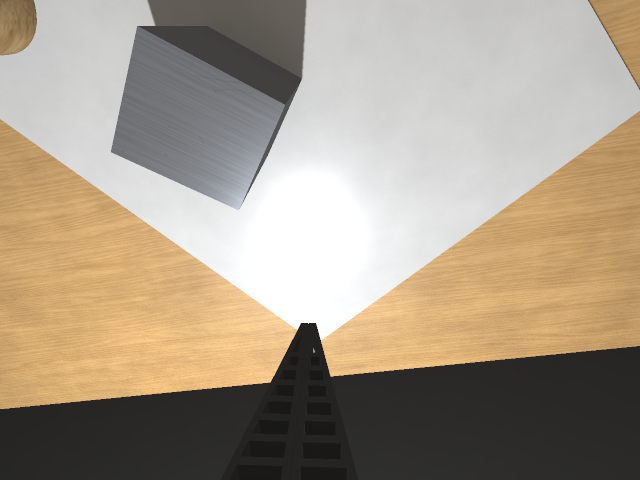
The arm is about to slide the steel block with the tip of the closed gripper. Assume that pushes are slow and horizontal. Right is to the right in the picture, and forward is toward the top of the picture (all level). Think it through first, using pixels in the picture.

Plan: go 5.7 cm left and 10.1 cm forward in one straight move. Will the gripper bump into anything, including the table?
Path of the gripper's tip: (308, 329) to (79, 31)
Height above the table: 17.6 cm to 17.6 cm
Nothing is in the way.
Answer: No.
